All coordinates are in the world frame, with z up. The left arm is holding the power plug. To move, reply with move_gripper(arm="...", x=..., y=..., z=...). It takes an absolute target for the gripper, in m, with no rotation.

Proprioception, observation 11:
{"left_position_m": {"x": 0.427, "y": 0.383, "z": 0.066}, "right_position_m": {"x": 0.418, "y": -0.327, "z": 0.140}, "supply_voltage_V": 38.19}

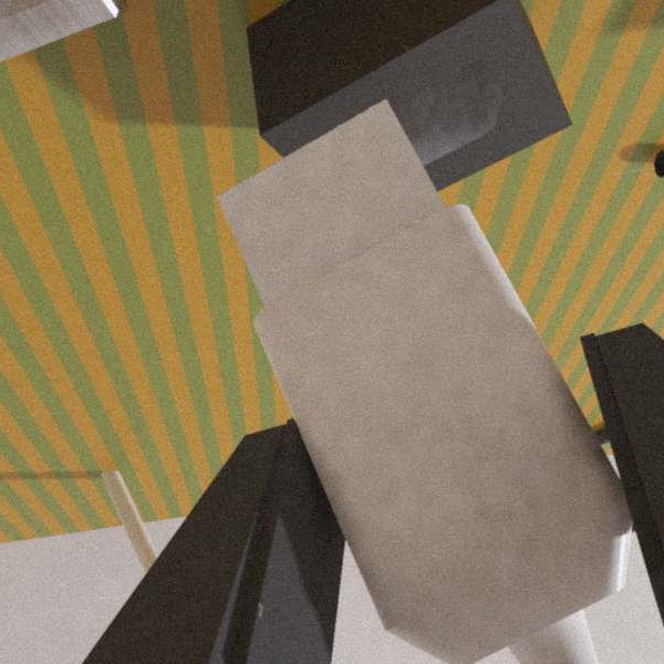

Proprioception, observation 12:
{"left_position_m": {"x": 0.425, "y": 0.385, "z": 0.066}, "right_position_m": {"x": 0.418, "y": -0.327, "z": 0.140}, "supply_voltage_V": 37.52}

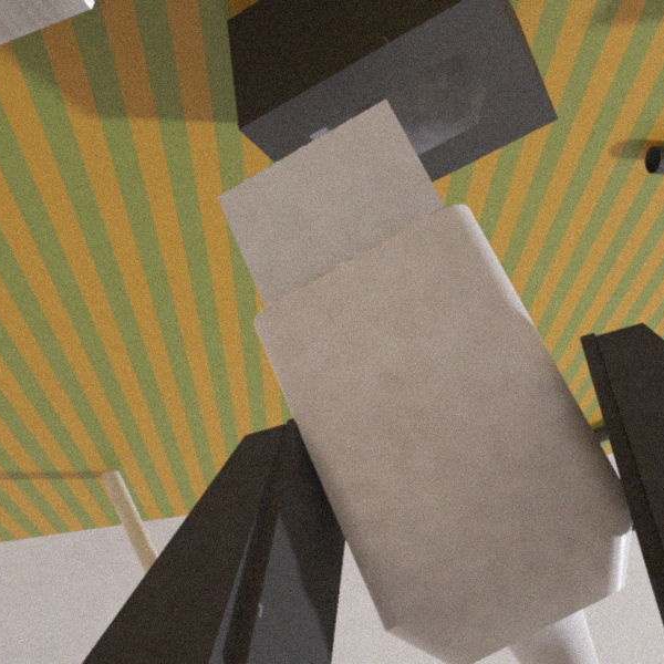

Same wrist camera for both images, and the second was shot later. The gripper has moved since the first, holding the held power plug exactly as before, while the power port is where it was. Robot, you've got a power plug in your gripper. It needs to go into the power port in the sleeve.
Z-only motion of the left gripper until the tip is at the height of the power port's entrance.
move_gripper(arm="left", x=0.425, y=0.385, z=0.055)
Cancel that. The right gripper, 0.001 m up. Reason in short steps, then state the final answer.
Now at {"x": 0.418, "y": -0.327, "z": 0.140}
Move by {"x": 0.000, "y": 0.000, "z": 0.001}
x: 0.418 + 0.000 = 0.418
y: -0.327 + 0.000 = -0.327
z: 0.140 + 0.001 = 0.141
So: move_gripper(arm="right", x=0.418, y=-0.327, z=0.141)
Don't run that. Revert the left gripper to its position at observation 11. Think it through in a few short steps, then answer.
Now at {"x": 0.425, "y": 0.385, "z": 0.066}
Move by {"x": 0.002, "y": -0.002, "z": 0.000}
x: 0.425 + 0.002 = 0.427
y: 0.385 - 0.002 = 0.383
z: 0.066 + 0.000 = 0.066
So: move_gripper(arm="left", x=0.427, y=0.383, z=0.066)
